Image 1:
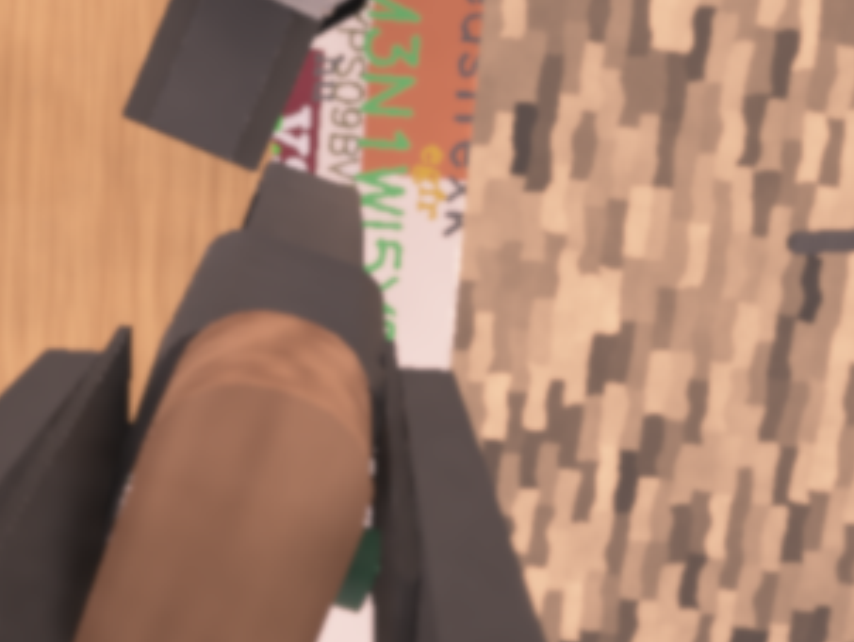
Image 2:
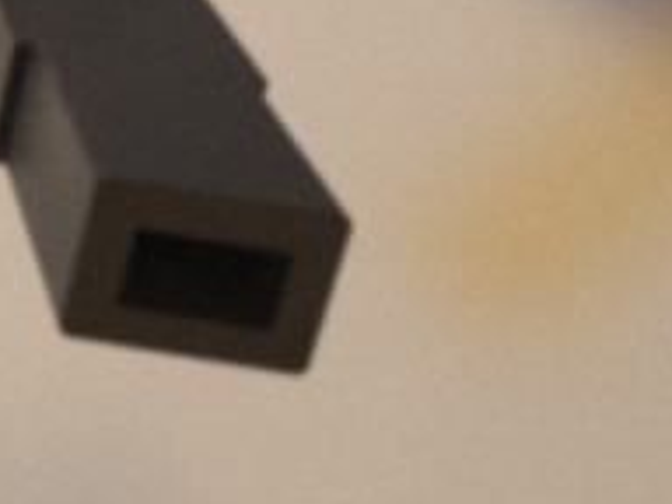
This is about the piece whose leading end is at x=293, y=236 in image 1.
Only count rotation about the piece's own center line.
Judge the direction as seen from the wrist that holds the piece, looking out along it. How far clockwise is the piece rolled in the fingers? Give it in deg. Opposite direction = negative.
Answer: 17
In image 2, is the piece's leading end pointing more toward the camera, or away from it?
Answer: Toward
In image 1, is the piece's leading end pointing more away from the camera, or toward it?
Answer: Away
